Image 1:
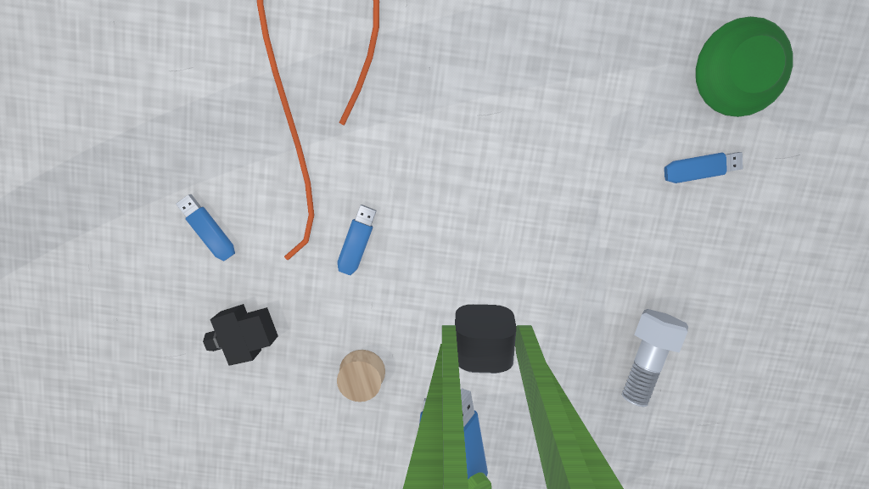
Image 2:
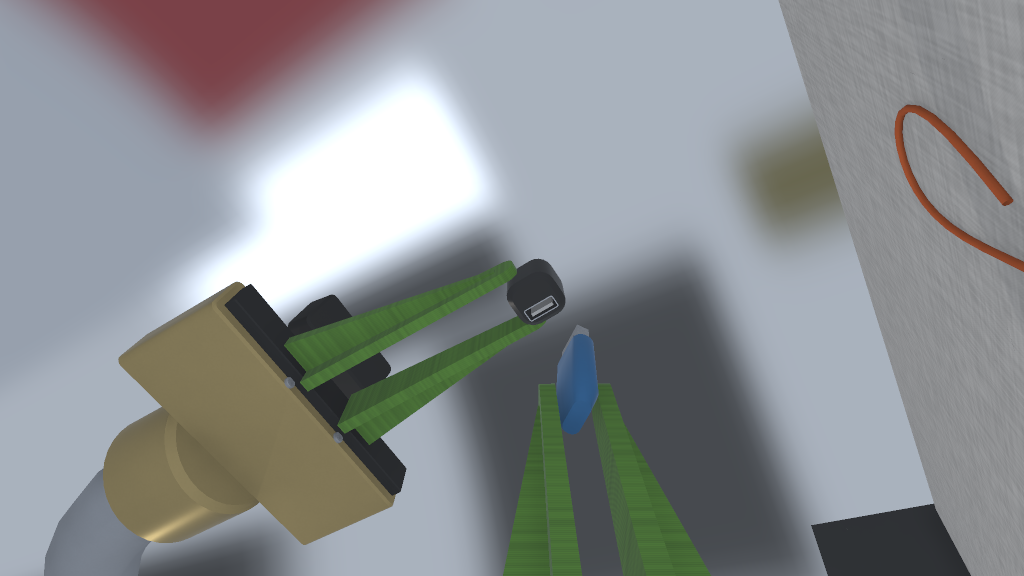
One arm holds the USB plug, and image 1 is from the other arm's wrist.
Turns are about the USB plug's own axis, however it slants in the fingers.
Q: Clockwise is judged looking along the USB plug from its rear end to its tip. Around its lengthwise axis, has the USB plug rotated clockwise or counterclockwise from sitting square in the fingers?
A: Clockwise
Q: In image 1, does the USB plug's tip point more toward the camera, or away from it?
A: Toward
